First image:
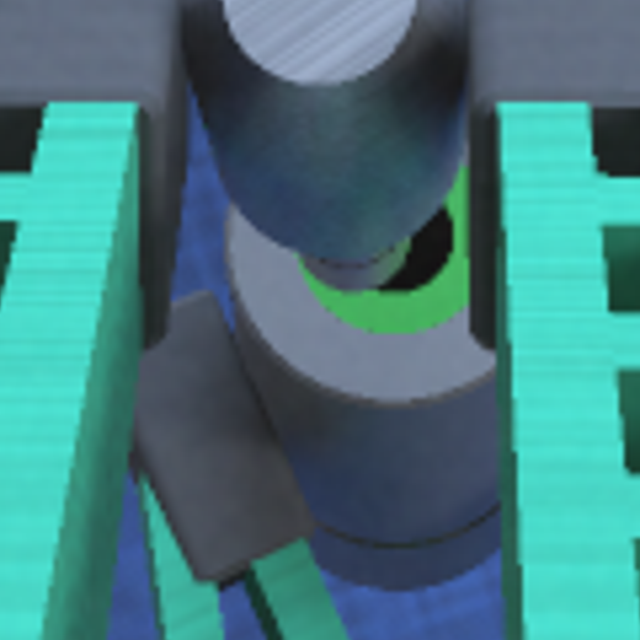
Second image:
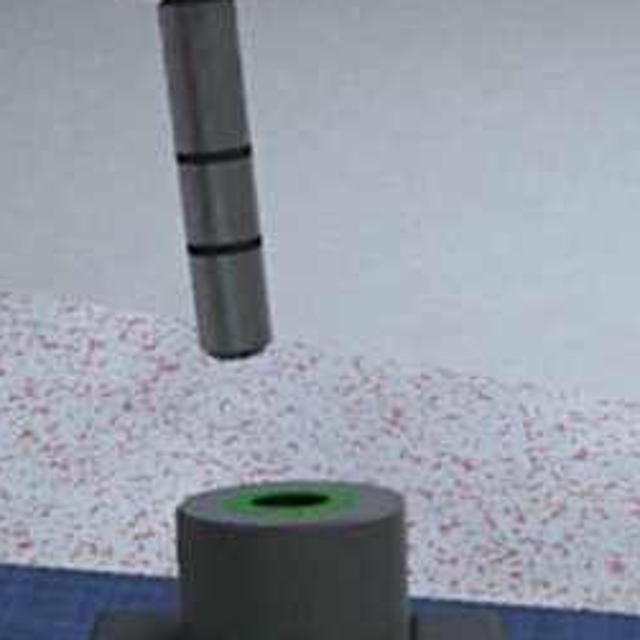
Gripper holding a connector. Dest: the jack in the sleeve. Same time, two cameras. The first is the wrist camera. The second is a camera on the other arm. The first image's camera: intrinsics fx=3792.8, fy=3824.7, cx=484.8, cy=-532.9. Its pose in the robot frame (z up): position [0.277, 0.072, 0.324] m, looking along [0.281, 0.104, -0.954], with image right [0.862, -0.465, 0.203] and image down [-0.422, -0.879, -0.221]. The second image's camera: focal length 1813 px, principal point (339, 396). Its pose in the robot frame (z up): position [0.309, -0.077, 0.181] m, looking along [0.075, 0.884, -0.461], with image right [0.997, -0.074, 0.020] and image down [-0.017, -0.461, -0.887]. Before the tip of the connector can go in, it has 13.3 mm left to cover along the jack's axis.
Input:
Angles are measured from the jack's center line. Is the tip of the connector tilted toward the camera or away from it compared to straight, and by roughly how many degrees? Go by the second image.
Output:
Away from the camera, 7°
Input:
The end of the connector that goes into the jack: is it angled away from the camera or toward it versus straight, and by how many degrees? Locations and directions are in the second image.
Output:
Away from the camera, 7°
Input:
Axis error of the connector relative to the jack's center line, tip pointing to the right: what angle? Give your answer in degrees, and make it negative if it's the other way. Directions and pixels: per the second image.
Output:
+4
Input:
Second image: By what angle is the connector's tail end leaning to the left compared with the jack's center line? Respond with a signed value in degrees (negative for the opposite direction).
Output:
+4
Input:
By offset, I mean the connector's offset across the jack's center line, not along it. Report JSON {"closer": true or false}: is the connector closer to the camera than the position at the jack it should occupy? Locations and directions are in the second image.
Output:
{"closer": true}
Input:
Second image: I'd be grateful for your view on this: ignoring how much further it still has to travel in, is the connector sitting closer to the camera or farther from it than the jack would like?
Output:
closer
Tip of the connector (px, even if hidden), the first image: (353, 236)
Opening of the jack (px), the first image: (395, 235)
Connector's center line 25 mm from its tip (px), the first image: (341, 149)
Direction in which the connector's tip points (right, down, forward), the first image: [-0.01, 0.36, 0.93]
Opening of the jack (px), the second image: (290, 500)
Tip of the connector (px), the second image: (237, 353)
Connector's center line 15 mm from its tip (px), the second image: (216, 176)
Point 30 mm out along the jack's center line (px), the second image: (278, 151)
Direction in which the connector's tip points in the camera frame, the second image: [0.10, 0.96, 0.27]
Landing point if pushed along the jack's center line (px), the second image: (243, 509)
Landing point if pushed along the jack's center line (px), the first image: (356, 310)
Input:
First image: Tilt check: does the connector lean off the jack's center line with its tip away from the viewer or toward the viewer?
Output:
Away
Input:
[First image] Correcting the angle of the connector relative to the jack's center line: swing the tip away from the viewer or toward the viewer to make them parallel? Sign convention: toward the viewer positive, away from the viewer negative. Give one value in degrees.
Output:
+9
